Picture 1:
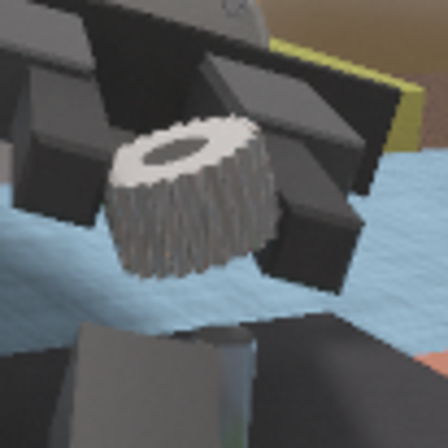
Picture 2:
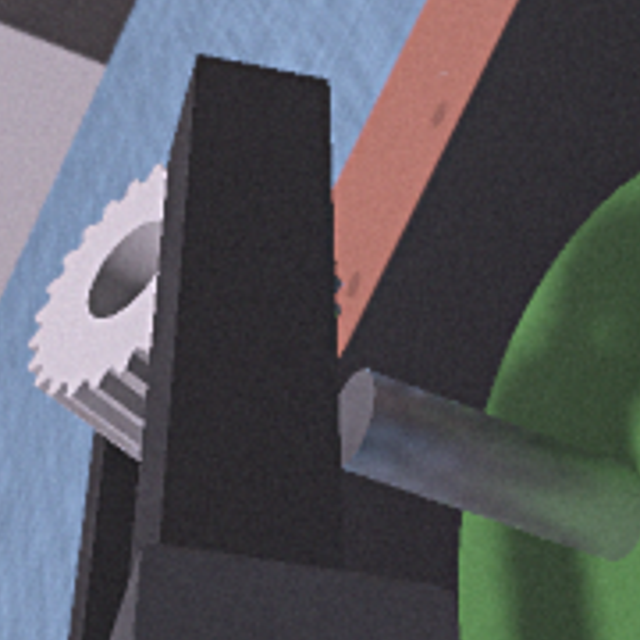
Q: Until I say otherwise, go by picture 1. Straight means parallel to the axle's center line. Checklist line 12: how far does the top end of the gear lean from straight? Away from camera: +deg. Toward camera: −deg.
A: -5°

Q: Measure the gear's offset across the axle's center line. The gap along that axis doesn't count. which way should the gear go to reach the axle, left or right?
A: right

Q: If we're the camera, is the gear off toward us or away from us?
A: away from us

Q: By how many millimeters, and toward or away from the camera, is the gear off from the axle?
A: 0.8 mm away from the camera.

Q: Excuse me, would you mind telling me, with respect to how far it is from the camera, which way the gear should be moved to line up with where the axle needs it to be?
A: Nearer the camera

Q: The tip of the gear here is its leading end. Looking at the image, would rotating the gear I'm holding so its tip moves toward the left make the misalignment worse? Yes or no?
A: No

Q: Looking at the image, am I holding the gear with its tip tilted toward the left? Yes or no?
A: No

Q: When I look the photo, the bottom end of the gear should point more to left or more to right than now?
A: left
